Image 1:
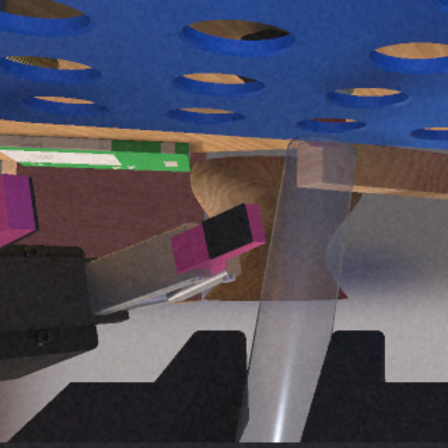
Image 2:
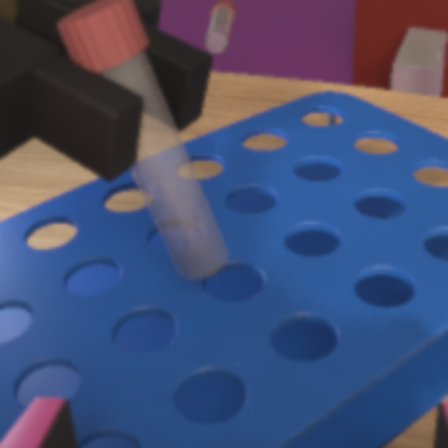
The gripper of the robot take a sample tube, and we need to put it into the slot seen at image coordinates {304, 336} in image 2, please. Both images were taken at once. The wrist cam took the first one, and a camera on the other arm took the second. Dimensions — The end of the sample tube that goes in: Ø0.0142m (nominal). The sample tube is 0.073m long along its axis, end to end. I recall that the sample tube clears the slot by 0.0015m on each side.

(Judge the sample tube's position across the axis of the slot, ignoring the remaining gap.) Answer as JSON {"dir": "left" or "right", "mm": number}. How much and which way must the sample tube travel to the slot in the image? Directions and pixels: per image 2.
{"dir": "right", "mm": 25.0}
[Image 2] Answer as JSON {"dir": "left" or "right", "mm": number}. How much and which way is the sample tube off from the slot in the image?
{"dir": "left", "mm": 25.0}
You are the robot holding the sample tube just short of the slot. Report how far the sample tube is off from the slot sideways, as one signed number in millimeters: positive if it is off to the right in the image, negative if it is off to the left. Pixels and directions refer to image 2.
-25.0 mm
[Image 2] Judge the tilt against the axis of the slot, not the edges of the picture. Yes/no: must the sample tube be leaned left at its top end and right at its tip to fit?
no
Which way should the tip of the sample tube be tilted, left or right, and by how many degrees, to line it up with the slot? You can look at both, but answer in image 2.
Left, 16 degrees
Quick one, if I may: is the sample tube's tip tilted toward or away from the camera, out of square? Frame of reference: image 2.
Toward
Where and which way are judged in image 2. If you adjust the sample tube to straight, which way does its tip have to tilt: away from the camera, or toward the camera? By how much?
Away from the camera, 4 degrees
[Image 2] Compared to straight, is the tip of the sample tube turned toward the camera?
Yes
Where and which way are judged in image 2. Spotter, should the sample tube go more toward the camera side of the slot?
Yes
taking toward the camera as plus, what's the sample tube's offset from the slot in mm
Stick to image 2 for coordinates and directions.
-18.3 mm
